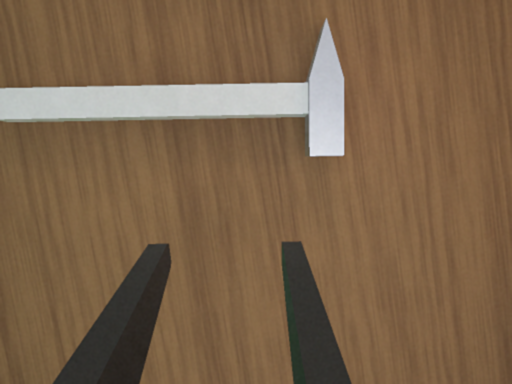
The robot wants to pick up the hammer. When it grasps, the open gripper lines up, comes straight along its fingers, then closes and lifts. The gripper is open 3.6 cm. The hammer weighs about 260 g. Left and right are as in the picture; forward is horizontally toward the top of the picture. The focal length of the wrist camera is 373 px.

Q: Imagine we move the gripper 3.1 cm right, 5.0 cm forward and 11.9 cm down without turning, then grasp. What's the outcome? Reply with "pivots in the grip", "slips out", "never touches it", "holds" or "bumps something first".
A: bumps something first

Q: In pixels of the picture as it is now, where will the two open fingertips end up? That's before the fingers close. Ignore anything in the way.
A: [260, 129] and [317, 128]
